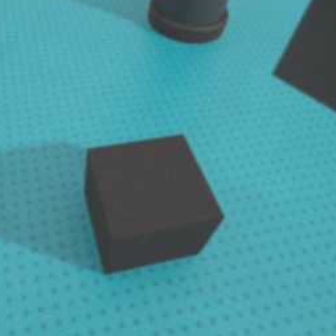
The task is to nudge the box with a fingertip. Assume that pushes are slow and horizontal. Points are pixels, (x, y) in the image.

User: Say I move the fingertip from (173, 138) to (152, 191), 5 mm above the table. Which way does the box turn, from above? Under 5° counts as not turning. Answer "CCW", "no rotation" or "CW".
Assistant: CW
